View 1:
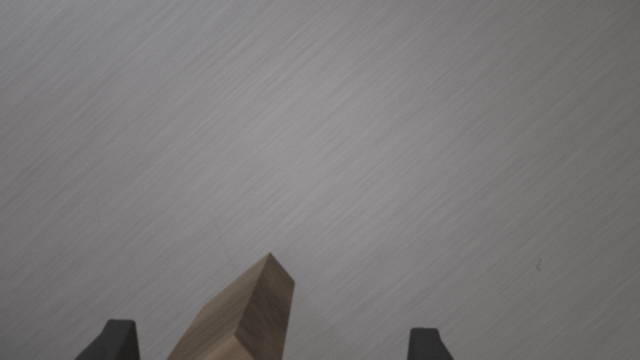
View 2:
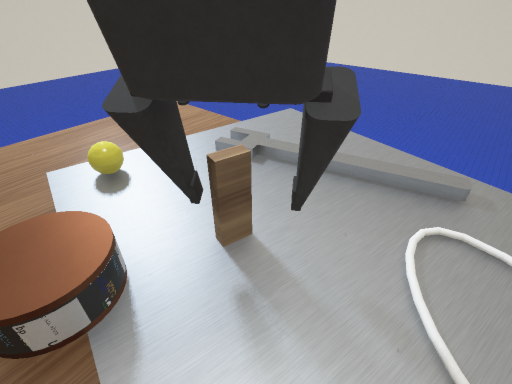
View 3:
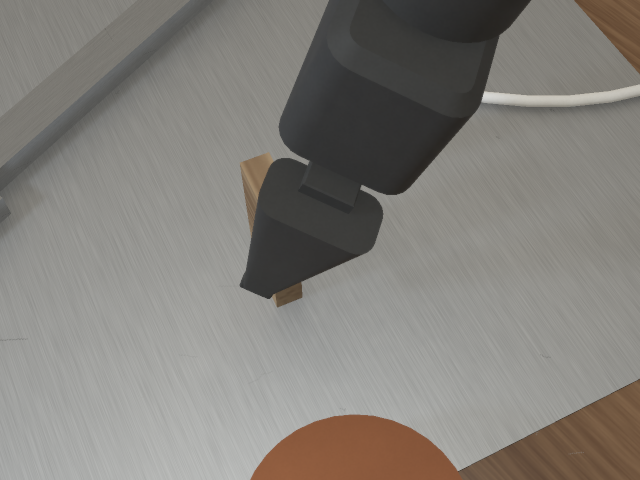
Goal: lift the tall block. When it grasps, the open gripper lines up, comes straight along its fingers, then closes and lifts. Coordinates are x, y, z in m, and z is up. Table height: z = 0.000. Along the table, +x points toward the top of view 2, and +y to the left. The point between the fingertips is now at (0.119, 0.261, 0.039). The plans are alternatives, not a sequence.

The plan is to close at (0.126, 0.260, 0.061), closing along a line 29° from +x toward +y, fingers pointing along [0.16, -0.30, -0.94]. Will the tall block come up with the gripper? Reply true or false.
true

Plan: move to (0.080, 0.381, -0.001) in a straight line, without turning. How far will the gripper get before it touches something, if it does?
About 0.054 m

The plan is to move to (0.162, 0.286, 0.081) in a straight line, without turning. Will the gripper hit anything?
No.

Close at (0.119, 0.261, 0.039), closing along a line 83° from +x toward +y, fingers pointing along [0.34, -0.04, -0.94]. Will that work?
Yes.

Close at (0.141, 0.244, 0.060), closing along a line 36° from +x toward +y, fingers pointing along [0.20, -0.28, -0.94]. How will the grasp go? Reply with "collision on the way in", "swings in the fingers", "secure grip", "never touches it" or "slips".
never touches it

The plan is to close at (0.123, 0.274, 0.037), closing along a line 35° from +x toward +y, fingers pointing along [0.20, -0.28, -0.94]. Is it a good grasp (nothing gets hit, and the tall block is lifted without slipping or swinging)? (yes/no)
yes

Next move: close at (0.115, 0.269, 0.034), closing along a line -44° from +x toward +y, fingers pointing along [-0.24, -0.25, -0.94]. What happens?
It's held firmly, and lifts cleanly.

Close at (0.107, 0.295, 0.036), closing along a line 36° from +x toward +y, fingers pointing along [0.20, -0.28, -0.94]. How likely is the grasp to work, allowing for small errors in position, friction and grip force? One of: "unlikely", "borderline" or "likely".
unlikely

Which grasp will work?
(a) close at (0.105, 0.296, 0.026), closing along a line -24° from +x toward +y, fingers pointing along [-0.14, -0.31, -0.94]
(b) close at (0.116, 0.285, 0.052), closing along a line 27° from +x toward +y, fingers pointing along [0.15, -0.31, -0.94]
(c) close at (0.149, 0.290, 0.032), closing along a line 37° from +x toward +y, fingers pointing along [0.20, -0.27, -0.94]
(b)

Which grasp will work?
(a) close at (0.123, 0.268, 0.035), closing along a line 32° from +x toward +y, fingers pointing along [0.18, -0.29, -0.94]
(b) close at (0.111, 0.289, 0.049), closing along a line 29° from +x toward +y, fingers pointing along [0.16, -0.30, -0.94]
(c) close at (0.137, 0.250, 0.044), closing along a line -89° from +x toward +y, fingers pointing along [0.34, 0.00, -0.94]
(a)

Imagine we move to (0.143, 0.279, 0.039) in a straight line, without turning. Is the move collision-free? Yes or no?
Yes
